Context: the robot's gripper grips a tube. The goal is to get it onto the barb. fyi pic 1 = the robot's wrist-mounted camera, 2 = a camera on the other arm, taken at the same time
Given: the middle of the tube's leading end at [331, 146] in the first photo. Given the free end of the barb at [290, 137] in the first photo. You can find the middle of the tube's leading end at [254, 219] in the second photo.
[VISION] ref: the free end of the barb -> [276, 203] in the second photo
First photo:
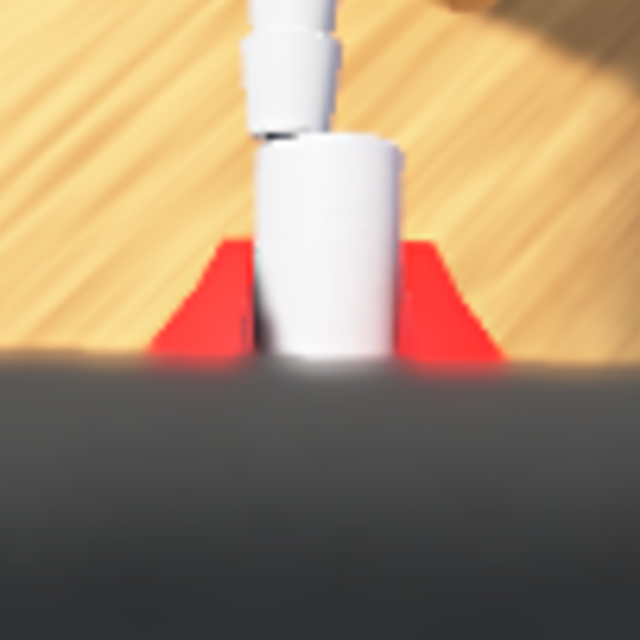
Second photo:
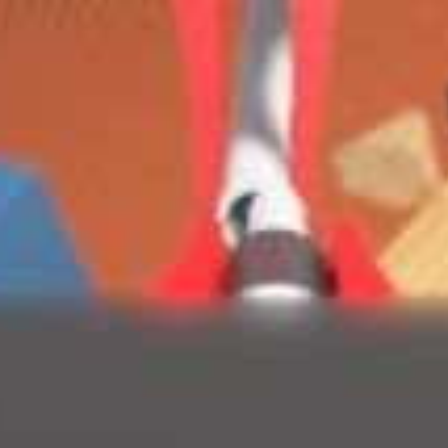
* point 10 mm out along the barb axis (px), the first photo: [285, 286]
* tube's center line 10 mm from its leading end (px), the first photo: [327, 292]
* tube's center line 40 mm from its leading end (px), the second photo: [259, 148]
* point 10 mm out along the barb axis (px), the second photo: [276, 183]
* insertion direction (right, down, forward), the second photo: [0.00, 0.33, -0.95]
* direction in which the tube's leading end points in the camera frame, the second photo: [0.00, 0.33, -0.95]
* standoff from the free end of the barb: 0.1 mm
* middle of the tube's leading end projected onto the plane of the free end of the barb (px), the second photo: [254, 219]
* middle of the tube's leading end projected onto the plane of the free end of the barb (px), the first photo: [331, 144]
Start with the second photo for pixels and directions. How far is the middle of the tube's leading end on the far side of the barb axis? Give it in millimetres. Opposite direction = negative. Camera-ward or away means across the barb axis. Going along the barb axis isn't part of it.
2.2
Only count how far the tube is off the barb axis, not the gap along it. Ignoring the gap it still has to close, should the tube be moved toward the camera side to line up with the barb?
Yes
